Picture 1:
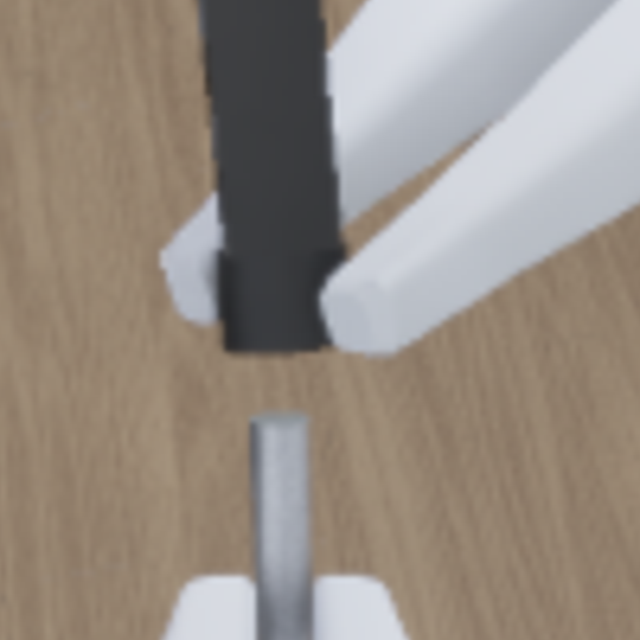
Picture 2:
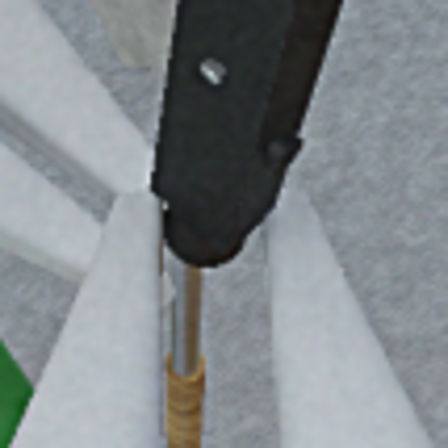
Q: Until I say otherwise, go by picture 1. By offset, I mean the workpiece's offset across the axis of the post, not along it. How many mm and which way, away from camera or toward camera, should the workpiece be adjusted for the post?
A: 5 mm toward the camera.
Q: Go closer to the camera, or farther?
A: Closer.
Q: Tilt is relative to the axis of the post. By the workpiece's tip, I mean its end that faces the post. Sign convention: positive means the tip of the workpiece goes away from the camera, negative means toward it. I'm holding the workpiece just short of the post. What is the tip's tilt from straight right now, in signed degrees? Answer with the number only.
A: -3.7
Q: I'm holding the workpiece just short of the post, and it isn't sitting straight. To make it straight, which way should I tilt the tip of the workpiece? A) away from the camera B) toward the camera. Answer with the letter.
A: A
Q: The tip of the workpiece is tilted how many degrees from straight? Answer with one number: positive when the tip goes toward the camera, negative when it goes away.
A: +3.7°
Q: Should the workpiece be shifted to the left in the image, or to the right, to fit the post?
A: It should be shifted to the left.
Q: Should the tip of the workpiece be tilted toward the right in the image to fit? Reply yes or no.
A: no
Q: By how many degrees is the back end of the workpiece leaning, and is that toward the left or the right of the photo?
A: 3.9°, toward the left.
